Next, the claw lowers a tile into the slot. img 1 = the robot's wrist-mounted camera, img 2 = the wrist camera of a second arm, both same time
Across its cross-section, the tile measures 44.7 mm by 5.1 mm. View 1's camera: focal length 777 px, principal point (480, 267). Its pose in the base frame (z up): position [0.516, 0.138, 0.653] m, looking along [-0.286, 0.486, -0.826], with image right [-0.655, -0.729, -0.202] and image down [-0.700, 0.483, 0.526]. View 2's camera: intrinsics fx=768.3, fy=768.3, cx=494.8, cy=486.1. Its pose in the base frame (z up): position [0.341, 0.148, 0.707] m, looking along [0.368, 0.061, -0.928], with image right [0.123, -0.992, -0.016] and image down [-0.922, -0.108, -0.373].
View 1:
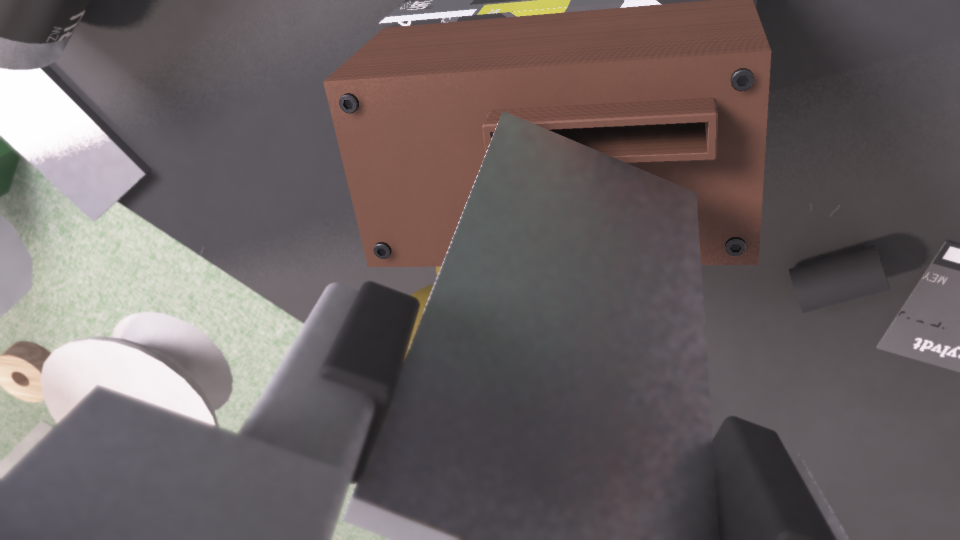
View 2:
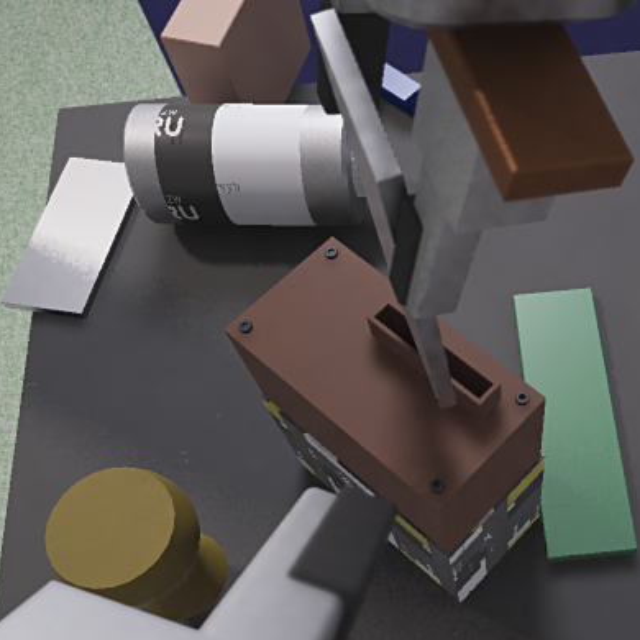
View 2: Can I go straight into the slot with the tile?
Not yet. Tilt the tile's back end 3 degrees right and 3 degrees away from the camera, pivoting on its tip. Roll it 28 degrees counterclockwise, as seen from its back end. Shift the tile 2.0 mm right and 1.4 mm away from the camera. Then guide it straight in.
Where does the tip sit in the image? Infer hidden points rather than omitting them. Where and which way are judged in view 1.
(595, 161)
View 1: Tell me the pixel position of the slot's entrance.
(596, 142)
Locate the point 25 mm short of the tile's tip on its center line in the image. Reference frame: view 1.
(586, 223)
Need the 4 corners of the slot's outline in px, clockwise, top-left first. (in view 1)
(490, 133), (708, 122), (707, 152), (494, 161)
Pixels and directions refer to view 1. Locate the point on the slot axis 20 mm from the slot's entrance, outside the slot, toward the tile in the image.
(588, 182)
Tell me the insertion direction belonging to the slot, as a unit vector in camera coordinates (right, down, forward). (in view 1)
[0.20, -0.53, 0.83]
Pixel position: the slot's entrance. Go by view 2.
(432, 349)
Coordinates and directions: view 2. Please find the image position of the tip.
(425, 347)
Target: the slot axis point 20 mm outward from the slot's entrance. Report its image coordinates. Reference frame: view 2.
(426, 313)
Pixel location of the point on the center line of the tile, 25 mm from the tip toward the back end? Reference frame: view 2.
(413, 303)
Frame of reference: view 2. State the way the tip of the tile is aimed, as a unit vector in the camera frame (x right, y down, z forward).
[0.05, 0.32, 0.94]
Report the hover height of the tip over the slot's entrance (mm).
4.4 mm
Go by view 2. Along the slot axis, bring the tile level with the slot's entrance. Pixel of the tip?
(427, 354)
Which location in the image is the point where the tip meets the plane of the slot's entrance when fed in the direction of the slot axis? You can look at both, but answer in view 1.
(597, 153)
